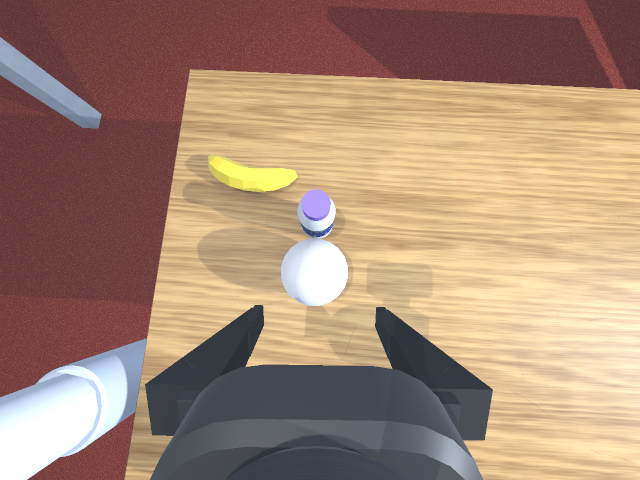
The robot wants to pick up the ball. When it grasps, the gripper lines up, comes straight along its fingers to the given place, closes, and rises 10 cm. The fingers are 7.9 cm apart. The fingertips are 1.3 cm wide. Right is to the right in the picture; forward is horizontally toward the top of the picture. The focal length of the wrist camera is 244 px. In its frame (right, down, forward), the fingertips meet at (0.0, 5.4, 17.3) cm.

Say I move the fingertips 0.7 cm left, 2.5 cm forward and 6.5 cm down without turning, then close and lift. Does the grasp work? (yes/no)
no

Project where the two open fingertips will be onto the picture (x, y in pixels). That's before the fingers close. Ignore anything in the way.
(272, 280) and (352, 281)
